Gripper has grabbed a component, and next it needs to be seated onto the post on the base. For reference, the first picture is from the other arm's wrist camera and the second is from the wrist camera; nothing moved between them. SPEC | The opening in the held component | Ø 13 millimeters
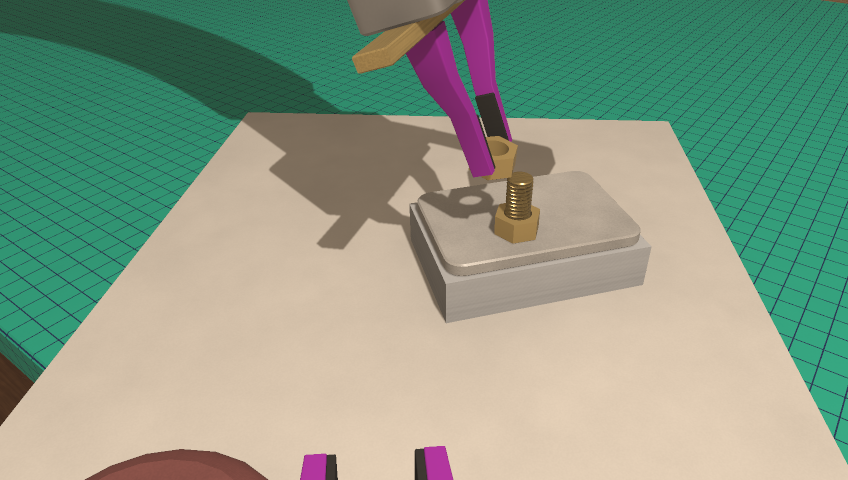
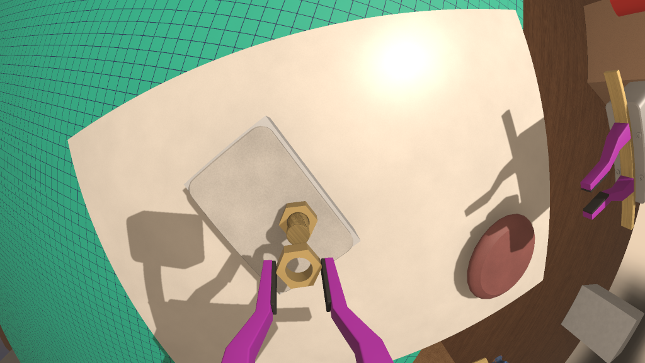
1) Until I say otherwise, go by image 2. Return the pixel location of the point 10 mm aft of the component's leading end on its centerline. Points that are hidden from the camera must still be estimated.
[299, 269]

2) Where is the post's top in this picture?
[297, 235]

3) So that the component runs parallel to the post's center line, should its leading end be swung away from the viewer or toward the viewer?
toward

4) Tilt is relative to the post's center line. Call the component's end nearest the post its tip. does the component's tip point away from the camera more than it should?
yes

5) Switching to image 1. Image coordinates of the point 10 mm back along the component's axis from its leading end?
[494, 148]

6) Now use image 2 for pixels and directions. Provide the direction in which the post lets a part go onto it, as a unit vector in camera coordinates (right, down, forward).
[-0.08, -0.17, 0.98]

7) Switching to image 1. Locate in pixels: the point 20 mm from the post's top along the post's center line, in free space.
[523, 136]

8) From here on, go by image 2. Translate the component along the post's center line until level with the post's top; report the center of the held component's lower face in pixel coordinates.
[298, 259]

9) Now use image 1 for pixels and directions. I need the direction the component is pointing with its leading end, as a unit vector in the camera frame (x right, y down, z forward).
[-0.04, 0.77, 0.63]

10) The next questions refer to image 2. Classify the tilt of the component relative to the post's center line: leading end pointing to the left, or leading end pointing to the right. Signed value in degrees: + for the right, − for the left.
-3

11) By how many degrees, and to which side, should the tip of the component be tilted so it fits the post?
3° to the right

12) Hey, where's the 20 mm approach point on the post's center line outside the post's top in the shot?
[297, 253]

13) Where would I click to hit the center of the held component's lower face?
[298, 261]

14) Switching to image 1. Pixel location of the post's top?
[520, 177]

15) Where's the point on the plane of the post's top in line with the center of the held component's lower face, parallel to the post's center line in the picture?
[491, 172]

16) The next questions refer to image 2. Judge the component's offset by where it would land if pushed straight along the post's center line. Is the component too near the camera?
No

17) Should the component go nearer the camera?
Yes

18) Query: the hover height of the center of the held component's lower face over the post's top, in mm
2.4

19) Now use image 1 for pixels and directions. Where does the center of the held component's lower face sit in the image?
[492, 167]
